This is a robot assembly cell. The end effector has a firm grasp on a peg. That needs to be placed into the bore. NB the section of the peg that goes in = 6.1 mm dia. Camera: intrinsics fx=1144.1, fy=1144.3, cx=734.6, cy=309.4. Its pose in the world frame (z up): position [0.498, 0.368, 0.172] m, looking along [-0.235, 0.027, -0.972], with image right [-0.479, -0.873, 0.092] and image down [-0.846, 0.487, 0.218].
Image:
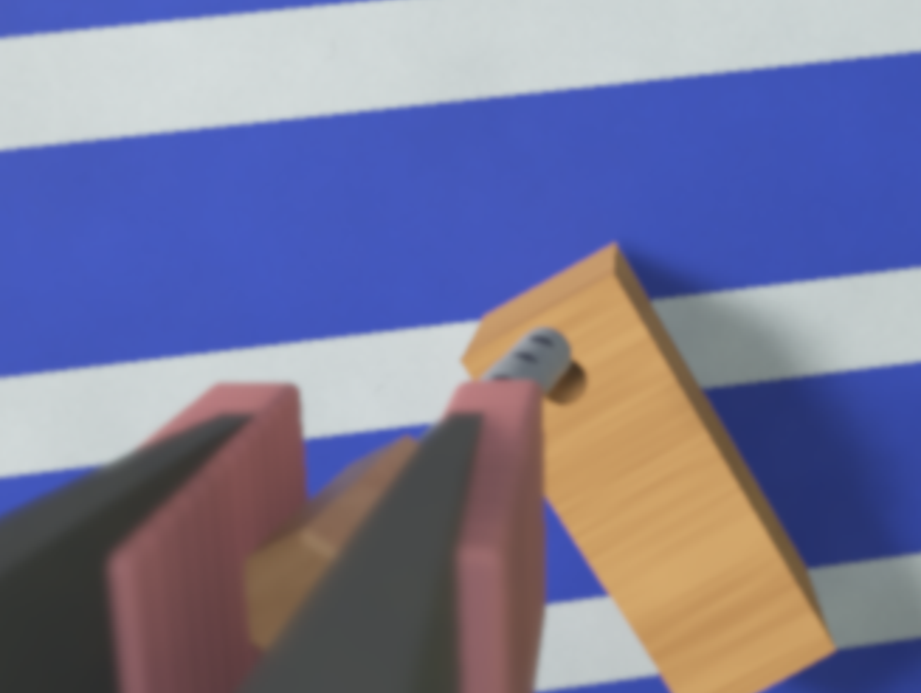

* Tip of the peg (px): (546, 351)
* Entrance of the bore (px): (562, 381)
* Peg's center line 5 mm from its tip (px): (534, 364)
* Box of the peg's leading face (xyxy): [520, 326, 572, 377]
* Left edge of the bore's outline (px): (537, 381)
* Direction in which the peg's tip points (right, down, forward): [0.10, -0.24, 0.97]
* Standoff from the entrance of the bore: 18.9 mm
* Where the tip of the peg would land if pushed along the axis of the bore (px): (556, 315)
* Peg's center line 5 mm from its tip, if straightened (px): (543, 363)
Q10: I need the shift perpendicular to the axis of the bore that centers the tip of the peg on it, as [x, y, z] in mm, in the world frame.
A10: [-8.1, 3.9, 0.0]
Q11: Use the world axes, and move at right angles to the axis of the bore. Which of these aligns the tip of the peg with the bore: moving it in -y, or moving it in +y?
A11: +y
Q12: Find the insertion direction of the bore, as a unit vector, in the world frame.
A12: [0.00, 0.00, -1.00]
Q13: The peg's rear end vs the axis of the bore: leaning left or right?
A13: Left
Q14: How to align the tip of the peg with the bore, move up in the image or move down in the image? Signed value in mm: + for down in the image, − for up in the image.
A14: 8.9
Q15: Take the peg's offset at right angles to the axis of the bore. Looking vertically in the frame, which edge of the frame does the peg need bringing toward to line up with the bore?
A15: The bottom edge
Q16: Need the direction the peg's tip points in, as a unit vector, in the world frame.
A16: [-0.07, -0.18, -0.98]
